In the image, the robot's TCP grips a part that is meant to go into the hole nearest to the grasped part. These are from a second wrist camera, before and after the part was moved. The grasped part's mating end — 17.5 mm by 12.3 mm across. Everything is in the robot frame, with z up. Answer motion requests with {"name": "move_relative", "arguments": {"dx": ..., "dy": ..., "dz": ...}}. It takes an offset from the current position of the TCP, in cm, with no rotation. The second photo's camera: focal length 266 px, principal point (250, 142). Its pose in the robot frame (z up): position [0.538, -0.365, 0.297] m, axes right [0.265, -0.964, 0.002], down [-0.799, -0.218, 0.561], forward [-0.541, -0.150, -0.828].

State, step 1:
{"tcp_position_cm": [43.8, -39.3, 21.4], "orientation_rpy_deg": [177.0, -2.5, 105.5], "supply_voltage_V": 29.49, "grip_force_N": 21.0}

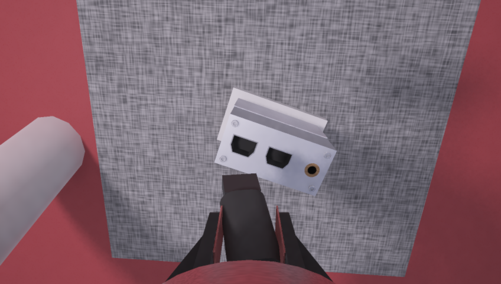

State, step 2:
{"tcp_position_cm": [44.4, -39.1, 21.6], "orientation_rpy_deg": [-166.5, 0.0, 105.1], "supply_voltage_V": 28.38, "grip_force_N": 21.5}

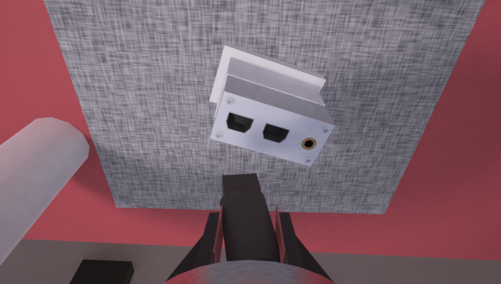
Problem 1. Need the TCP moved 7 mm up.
{"name": "move_relative", "arguments": {"dx": 0.0, "dy": 0.0, "dz": 0.7}}
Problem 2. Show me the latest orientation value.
[-166.5, 0.0, 105.1]
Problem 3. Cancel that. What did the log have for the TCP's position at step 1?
[43.8, -39.3, 21.4]
